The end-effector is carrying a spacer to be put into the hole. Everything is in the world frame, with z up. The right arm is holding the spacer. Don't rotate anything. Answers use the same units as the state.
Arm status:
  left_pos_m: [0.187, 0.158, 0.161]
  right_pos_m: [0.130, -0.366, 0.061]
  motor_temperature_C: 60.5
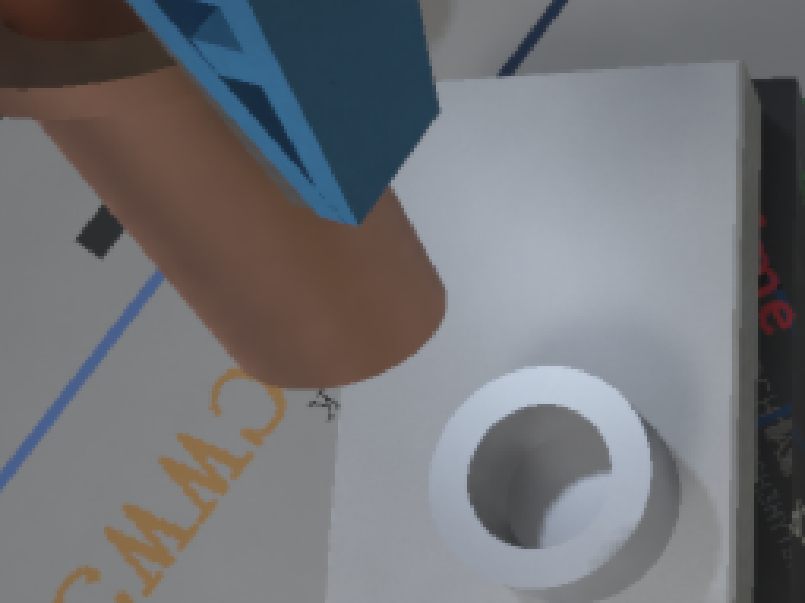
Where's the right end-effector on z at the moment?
0.061

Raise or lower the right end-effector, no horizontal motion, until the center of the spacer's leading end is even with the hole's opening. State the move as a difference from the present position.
[0.000, 0.000, -0.037]

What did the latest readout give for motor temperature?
60.5 C
